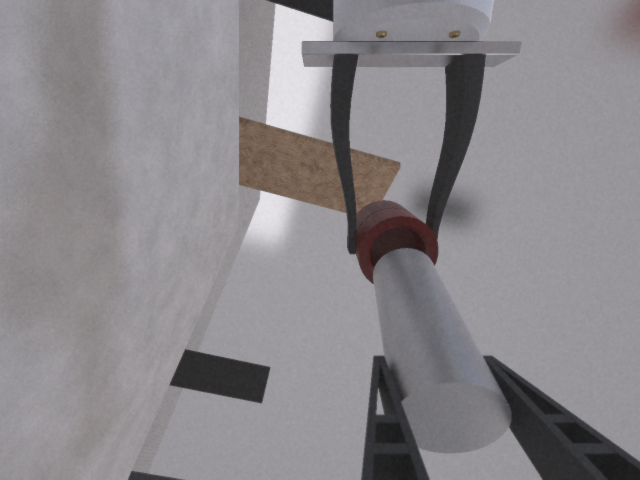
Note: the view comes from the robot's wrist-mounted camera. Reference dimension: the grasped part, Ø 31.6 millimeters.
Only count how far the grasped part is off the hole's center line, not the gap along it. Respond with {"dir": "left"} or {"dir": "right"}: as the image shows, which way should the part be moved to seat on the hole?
{"dir": "right"}
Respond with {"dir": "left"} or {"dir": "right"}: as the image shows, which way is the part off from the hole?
{"dir": "left"}
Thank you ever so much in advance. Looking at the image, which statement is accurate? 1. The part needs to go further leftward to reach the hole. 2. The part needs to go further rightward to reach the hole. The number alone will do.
2
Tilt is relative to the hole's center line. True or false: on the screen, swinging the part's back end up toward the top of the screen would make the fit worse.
False
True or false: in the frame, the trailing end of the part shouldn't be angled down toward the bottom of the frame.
True
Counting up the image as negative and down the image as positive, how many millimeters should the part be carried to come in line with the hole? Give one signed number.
-3.7 mm
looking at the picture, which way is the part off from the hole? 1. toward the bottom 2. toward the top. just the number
1
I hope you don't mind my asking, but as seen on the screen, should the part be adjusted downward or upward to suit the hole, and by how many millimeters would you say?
Upward, 3.7 mm
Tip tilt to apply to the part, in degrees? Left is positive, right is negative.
+5°
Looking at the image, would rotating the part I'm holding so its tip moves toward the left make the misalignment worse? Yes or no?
No
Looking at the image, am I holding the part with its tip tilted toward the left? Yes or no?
No
